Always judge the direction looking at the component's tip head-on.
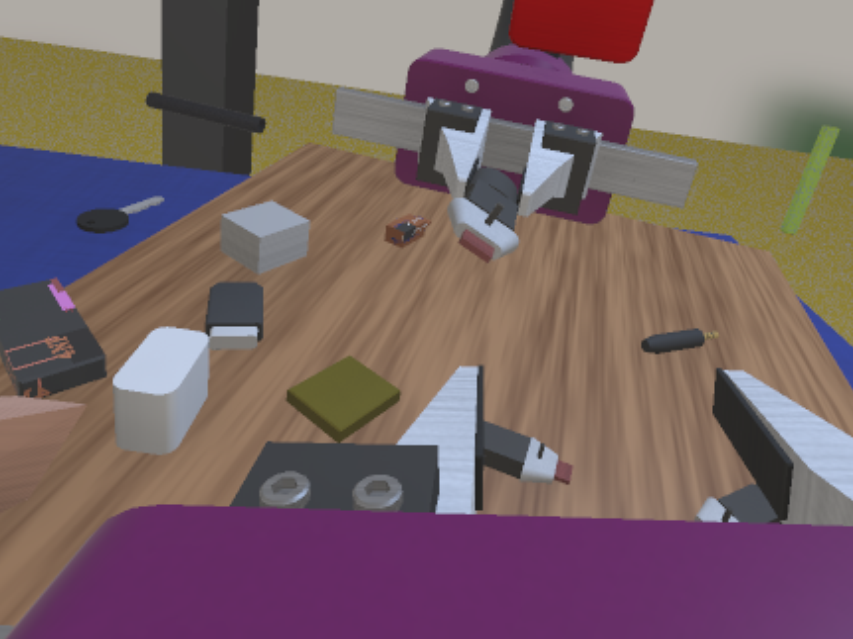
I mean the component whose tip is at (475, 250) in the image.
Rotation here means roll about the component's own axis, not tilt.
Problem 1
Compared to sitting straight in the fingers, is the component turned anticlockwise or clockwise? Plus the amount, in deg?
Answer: clockwise, 23°
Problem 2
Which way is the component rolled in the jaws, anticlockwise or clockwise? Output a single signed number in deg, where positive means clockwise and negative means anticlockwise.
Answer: +23
